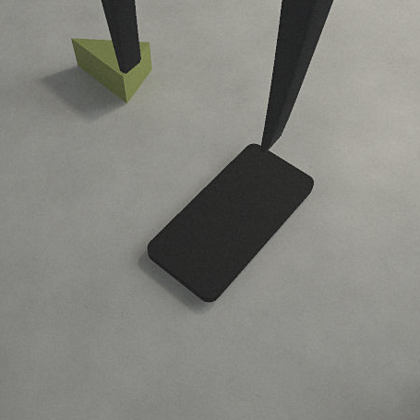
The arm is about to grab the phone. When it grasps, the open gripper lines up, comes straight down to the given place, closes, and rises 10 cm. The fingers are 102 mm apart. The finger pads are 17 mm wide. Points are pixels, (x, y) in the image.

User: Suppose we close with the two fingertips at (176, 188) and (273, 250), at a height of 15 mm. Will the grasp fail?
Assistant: Yes
